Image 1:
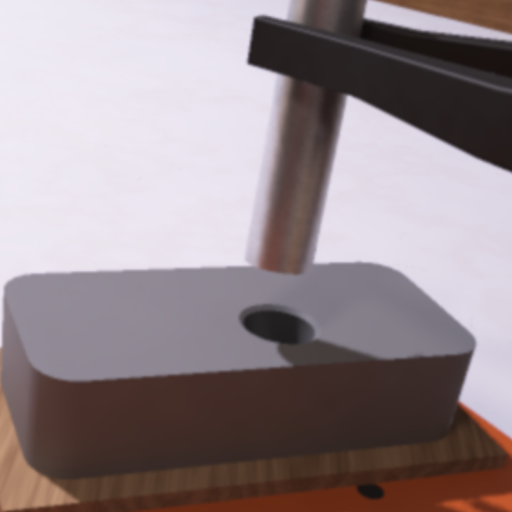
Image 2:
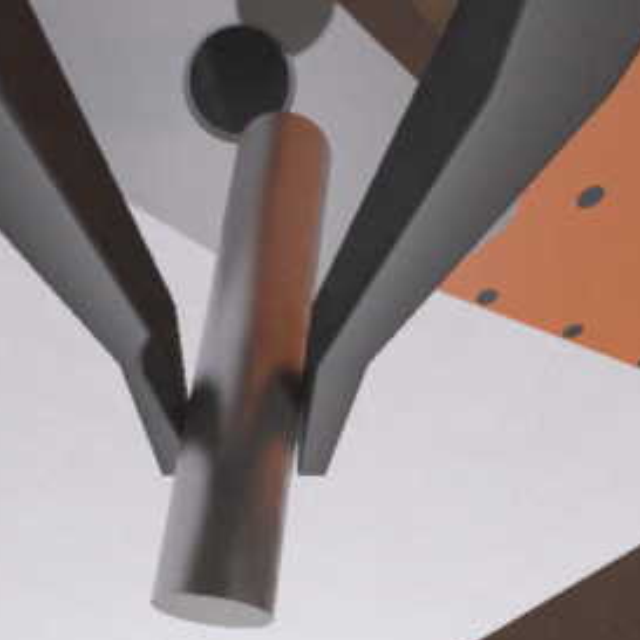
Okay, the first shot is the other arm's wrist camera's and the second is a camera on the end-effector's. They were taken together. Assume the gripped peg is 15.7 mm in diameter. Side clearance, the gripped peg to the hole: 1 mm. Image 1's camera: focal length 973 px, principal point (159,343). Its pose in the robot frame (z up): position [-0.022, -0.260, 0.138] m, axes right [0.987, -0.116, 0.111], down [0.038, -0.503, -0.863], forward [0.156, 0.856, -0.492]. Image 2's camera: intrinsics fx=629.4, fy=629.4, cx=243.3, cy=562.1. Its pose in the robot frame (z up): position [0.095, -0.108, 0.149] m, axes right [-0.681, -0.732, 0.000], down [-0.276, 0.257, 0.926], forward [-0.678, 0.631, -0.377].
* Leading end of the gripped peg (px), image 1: (277,263)
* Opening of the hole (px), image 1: (279,323)
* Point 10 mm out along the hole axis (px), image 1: (287,286)
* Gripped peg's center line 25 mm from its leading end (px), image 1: (298,153)
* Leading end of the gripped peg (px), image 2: (283,158)
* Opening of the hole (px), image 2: (239,87)
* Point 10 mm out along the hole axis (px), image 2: (239,125)
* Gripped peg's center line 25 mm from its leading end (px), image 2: (264,280)
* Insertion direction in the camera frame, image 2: [0.00, -0.93, 0.38]
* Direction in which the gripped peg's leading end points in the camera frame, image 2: [0.14, -0.94, 0.31]
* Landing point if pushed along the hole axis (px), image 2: (281,87)
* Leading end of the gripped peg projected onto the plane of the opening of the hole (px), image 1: (264,333)

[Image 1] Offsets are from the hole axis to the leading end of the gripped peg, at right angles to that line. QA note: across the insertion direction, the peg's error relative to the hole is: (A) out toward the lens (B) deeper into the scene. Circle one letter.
A

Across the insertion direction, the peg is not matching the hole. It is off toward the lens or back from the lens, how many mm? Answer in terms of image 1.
Toward the lens, 6.6 mm.

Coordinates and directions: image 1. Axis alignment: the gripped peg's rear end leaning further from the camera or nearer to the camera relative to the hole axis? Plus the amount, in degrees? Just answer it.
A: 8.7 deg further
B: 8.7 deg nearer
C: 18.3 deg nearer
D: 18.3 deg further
A

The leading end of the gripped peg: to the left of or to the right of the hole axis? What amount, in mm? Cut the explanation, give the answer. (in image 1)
Left, 3.1 mm

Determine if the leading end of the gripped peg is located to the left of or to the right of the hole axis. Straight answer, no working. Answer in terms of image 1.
Left

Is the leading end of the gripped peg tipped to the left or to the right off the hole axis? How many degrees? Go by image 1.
0.0 deg
